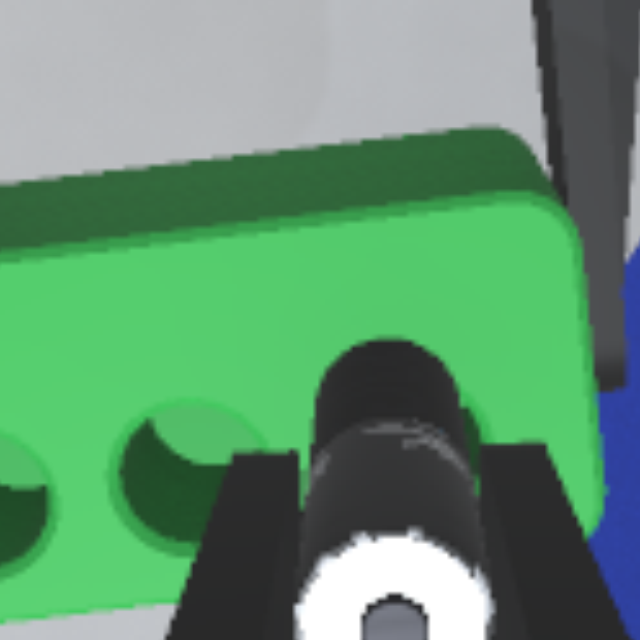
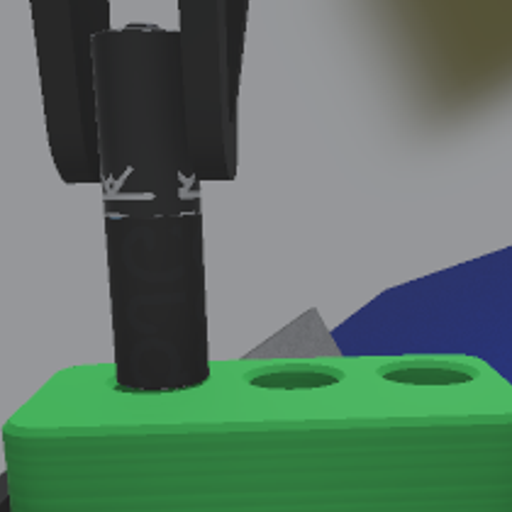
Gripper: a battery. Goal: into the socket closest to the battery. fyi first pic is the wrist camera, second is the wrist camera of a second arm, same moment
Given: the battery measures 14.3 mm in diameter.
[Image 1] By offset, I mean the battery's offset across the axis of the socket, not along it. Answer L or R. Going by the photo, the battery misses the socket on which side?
L

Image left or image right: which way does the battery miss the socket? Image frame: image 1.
Image left

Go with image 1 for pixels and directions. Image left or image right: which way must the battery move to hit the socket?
Image right

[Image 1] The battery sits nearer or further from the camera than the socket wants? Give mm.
Nearer, 5.5 mm.

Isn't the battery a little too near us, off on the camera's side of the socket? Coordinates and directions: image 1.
Yes
